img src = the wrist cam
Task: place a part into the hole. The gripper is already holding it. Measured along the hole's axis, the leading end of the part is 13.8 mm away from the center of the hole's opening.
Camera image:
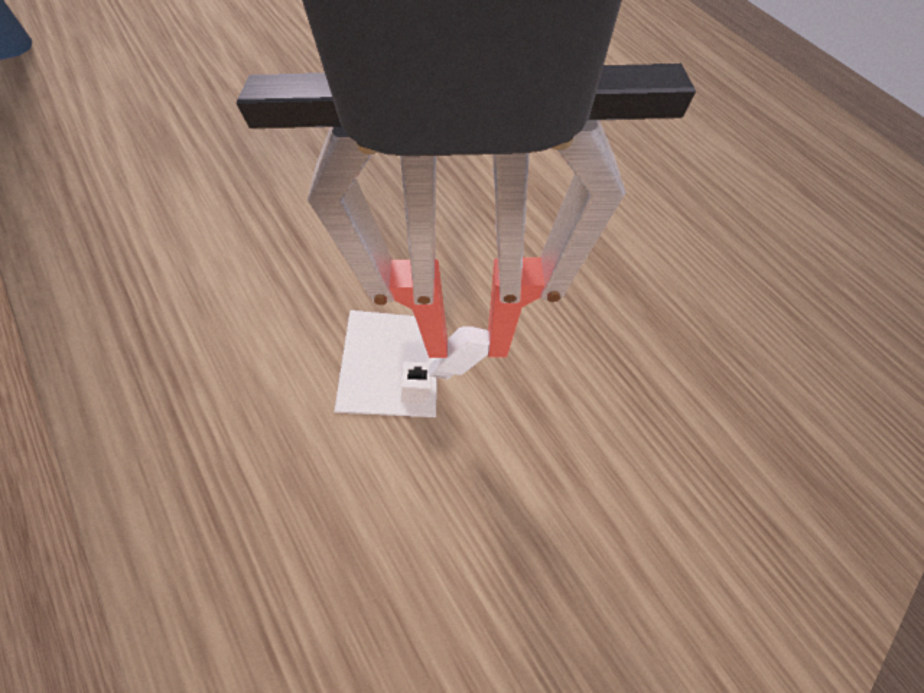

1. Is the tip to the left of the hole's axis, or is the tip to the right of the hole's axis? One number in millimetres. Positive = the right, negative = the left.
11.3

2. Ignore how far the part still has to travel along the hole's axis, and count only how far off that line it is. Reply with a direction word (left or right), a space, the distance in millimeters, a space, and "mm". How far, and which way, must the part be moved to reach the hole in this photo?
left 11.3 mm

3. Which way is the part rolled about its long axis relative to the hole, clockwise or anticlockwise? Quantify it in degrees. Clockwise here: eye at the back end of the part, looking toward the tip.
0°

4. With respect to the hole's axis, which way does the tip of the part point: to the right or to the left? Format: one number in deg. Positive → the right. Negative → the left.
-15

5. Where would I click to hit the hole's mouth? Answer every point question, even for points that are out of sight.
(417, 374)

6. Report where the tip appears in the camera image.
(438, 372)

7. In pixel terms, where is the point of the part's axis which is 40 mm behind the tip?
(470, 343)

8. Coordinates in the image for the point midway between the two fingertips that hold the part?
(467, 346)

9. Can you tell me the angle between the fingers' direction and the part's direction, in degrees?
27°

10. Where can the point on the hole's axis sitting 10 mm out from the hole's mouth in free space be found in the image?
(418, 368)

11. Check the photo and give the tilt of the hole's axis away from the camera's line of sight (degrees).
23°

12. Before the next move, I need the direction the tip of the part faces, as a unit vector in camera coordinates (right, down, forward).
[-0.43, 0.40, 0.81]

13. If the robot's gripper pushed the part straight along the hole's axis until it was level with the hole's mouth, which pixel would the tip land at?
(435, 381)
